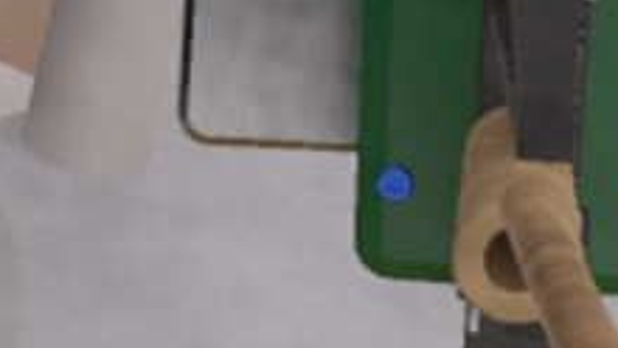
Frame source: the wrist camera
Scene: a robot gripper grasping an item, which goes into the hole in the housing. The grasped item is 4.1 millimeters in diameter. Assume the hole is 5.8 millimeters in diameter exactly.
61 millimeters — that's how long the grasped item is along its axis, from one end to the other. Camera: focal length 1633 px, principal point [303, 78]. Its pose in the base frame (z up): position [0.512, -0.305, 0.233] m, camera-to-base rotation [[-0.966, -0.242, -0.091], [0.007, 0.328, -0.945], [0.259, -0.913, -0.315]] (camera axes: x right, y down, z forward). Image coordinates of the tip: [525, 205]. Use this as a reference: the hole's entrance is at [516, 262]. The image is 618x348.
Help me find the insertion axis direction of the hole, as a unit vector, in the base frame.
[-0.17, -0.98, -0.10]

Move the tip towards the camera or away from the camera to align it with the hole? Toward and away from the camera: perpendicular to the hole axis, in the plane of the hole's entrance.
Away

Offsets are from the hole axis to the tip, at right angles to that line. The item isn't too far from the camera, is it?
No, it isn't.

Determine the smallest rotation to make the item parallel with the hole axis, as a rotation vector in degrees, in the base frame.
[-1, 1, -6]

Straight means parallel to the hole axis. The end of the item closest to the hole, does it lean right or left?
It leans left.

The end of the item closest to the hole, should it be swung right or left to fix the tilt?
It should be swung right.

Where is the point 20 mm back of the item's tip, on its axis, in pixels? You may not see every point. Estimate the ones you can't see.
[560, 286]

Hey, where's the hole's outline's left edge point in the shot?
[482, 262]

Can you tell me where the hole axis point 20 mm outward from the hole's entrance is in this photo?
[516, 345]

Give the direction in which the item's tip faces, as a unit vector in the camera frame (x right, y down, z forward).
[0.01, -0.20, 0.98]

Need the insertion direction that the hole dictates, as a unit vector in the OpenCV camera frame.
[0.13, -0.19, 0.97]

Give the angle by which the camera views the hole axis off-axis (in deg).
17

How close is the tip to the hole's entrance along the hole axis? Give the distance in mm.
6 mm

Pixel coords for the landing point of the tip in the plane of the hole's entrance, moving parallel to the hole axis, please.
[524, 185]

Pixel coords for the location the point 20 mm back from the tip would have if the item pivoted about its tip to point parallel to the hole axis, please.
[526, 283]
